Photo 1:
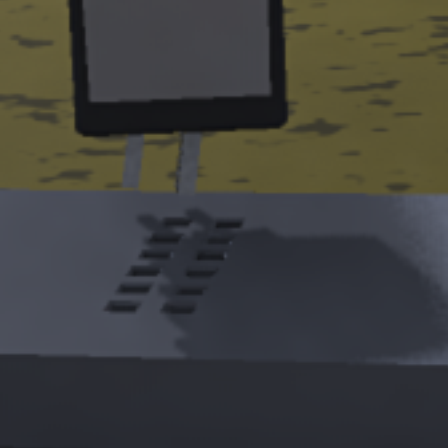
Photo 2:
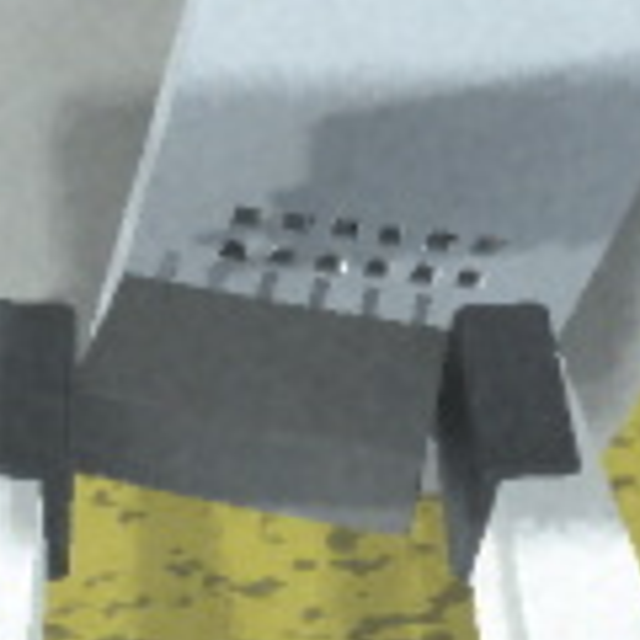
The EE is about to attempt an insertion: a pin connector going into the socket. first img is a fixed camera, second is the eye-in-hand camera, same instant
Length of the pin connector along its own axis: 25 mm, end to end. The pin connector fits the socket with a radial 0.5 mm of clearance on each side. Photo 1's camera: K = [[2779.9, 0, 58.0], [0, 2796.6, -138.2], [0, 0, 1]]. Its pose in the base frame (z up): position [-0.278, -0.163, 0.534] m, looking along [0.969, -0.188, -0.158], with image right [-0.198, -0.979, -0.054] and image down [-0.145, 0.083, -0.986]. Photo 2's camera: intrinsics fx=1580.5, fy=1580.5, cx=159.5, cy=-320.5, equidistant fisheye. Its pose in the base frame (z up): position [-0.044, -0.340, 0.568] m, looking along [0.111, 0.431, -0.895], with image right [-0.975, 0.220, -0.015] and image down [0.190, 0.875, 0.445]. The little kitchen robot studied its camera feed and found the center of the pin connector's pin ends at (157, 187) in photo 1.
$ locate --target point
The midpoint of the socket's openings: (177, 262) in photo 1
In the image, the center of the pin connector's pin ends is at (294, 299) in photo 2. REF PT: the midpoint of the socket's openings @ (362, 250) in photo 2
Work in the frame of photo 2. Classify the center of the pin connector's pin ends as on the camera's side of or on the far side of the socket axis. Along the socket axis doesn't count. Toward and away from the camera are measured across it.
Far side
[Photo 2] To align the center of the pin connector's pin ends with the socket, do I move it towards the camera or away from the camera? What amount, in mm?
Towards, 1 mm
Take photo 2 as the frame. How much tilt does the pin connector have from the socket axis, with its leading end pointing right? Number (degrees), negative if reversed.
12.8
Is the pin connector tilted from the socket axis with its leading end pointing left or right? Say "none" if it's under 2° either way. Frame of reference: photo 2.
Right
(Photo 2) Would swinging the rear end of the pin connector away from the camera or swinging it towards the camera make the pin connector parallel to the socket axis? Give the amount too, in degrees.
Away, 11.4°
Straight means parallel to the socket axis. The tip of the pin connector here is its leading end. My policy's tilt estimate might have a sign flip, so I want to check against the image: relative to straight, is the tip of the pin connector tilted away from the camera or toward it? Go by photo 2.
The tip is tilted away from the camera.
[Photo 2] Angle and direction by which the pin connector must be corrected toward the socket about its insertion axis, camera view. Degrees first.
10.9° clockwise
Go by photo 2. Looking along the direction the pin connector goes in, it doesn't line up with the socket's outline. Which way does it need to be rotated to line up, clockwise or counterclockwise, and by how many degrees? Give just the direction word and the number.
clockwise 10.9
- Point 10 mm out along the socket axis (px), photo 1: (172, 157)
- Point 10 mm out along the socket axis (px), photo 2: (370, 324)
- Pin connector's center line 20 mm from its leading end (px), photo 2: (252, 431)
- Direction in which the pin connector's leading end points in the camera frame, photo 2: [0.26, -0.28, 0.93]
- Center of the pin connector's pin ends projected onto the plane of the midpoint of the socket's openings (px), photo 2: (292, 261)
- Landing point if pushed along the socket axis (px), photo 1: (160, 241)
